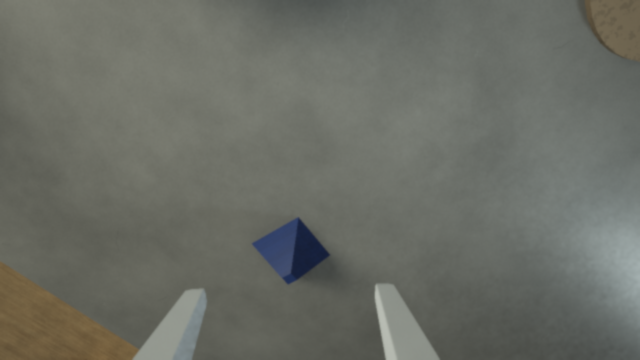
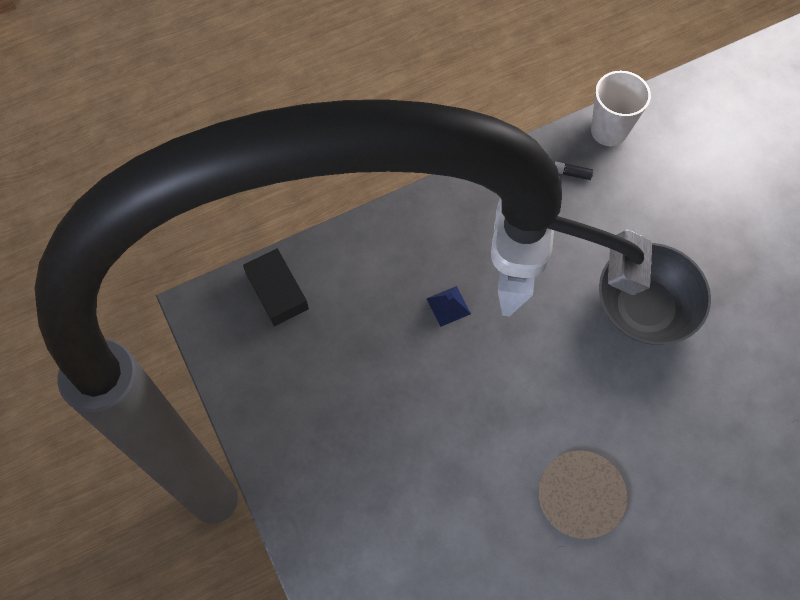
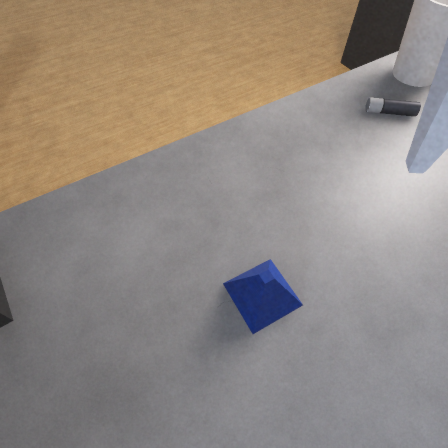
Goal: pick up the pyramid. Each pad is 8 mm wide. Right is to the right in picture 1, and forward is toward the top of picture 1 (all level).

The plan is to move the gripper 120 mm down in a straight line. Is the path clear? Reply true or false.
false
